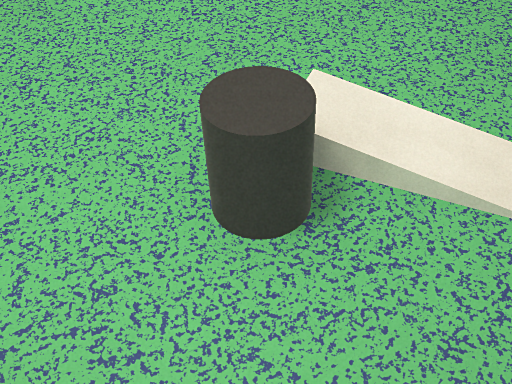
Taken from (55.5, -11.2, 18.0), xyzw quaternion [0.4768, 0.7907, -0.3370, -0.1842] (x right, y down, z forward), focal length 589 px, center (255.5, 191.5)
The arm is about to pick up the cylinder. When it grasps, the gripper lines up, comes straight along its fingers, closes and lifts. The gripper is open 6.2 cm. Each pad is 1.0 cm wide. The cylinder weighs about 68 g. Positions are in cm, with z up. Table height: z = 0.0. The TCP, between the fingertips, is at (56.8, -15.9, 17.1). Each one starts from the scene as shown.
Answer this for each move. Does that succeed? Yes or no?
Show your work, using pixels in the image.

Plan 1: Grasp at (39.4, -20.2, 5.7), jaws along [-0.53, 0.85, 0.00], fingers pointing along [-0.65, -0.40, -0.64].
Open fingertips: (175, 80) and (342, 71)
Their height above the table: 5.7 cm
Way in: clear.
The fingers overlap it by 0.1 cm from their tips.
They meet a corner or a slope.
That's too steep for friction to hold.
Answer: No

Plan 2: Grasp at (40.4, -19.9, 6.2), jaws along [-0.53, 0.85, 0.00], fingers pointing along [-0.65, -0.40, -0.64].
Open fingertips: (165, 85) and (340, 75)
Their height above the table: 6.2 cm
Way in: clear.
Between the pads: nothing. They close 0.5 cm to the side of it.
Answer: No

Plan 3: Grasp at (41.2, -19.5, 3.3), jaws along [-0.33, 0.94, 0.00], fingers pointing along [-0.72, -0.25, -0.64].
Open fingertips: (175, 151) and (338, 165)
Their height above the table: 3.3 cm
Way in: clear.
The fingers overlap it by 1.9 cm from their tips.
Width at the pads: 3.9 cm
Once gripped, the pads press on it about 20° from head-on.
Weight: about 68 g
Center of mass: (259, 154)
The pads can hold that.
Answer: Yes

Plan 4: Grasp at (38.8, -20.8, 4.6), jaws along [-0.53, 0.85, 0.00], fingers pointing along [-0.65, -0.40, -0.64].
Open fingertips: (175, 93) and (333, 84)
Their height above the table: 4.6 cm
Way in: clear.
The fingers overlap it by 1.8 cm from their tips.
Width at the pads: 4.1 cm
Once gripped, the pads press on it about 10° from head-on.
Weight: about 68 g
Center of mass: (259, 154)
The pads can hold that.
Answer: Yes

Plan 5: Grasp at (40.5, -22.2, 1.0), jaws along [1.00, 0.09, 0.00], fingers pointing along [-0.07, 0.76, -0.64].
Open fingertips: (175, 220) and (240, 127)
Their height above the table: 1.0 cm
Way in: clear.
The fingers overlap it by 0.1 cm from their tips.
They only catch its edge, so the first finger pushes it aside.
Answer: No
